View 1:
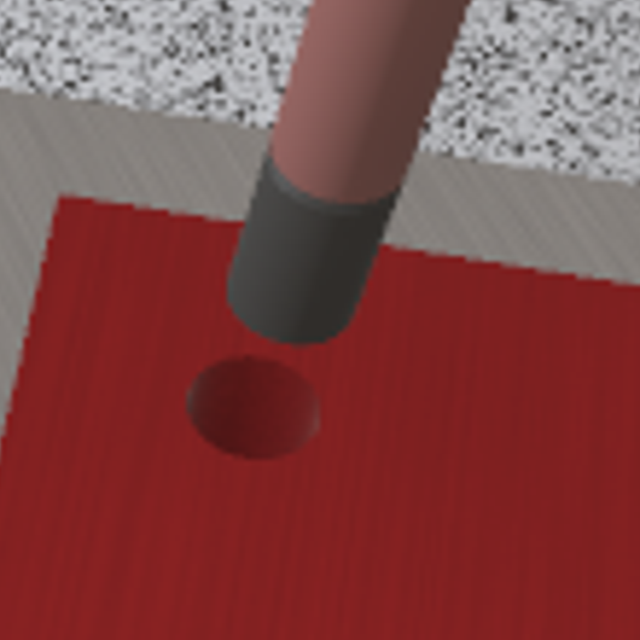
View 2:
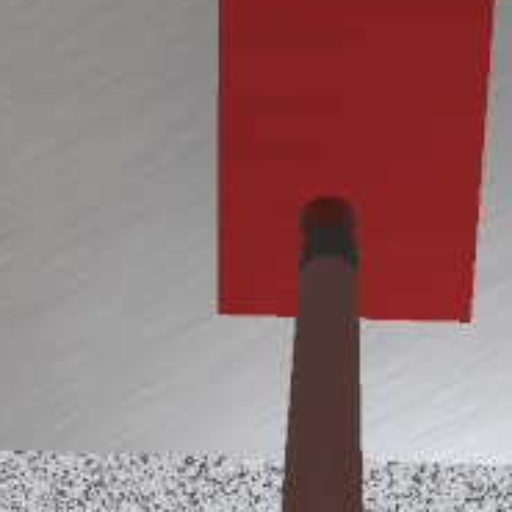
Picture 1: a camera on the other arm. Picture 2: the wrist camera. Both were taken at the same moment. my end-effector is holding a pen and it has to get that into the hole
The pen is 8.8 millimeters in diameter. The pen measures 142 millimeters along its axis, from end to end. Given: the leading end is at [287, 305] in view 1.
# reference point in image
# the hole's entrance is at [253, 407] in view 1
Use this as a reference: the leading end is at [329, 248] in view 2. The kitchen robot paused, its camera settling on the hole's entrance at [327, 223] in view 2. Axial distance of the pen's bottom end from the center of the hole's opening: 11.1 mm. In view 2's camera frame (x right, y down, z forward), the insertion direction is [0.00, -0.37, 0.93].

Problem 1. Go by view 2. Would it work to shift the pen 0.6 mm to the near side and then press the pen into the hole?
No. That move goes the wrong way. Tilt the pen's rear end 4° to the far side, pivoting on its leading end. Shift the pen 0.6 mm to the far side. Then guide it straight in.
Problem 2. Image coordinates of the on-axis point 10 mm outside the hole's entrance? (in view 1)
[276, 311]
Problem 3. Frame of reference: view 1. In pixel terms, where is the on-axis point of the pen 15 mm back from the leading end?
[342, 142]
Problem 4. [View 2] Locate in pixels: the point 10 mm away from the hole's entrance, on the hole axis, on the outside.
[326, 249]
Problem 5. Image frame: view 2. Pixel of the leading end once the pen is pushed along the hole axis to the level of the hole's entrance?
[329, 219]
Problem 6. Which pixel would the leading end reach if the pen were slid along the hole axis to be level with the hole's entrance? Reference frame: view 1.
[261, 412]
